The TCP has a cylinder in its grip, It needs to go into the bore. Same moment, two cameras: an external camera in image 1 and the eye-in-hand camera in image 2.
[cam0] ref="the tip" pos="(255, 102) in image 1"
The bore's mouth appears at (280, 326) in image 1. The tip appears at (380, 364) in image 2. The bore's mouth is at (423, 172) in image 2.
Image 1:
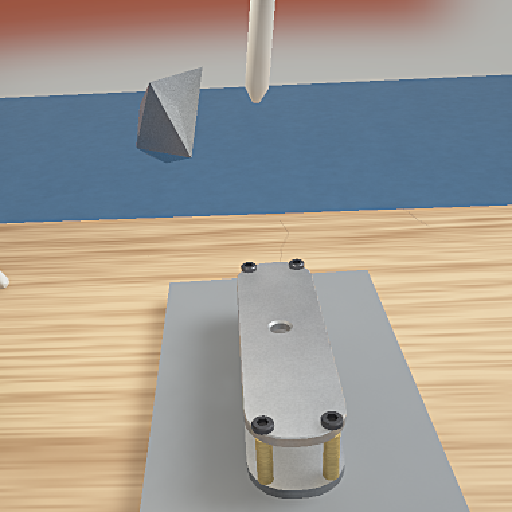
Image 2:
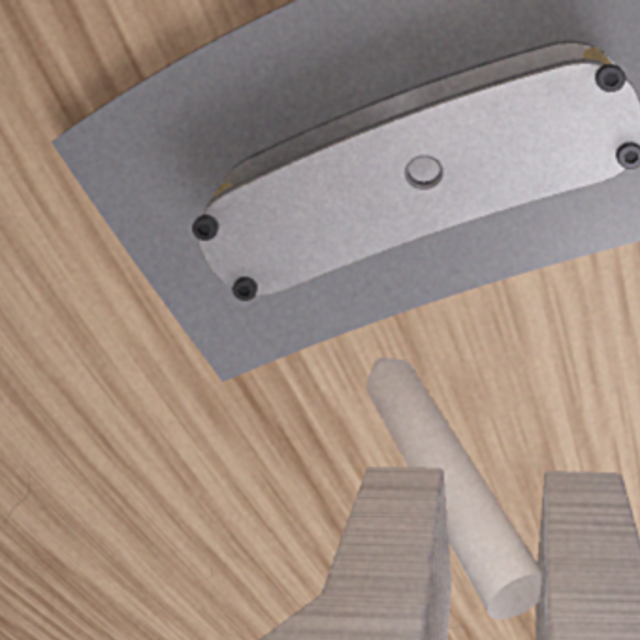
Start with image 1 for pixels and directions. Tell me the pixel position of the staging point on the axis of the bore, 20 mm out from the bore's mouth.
(278, 277)
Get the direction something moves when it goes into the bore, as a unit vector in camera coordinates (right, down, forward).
[0.05, 0.85, 0.53]
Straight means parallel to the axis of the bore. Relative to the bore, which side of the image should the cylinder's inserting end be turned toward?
Right
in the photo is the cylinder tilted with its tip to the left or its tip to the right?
left
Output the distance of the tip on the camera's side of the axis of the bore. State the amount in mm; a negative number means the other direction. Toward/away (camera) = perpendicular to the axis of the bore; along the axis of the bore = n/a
2.8
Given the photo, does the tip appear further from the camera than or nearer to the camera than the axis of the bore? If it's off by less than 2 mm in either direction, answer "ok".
nearer
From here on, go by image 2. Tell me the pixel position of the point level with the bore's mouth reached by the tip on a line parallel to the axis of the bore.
(405, 157)
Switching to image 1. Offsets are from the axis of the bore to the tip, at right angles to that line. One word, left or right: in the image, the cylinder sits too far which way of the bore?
left
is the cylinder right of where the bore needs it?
no
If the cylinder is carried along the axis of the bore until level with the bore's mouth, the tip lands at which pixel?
(265, 331)
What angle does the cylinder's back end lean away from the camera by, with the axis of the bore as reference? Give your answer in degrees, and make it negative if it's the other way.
21.0
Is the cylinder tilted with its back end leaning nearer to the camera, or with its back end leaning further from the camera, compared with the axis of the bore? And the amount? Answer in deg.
further, 21.0°
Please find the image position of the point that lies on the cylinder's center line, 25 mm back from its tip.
(262, 9)
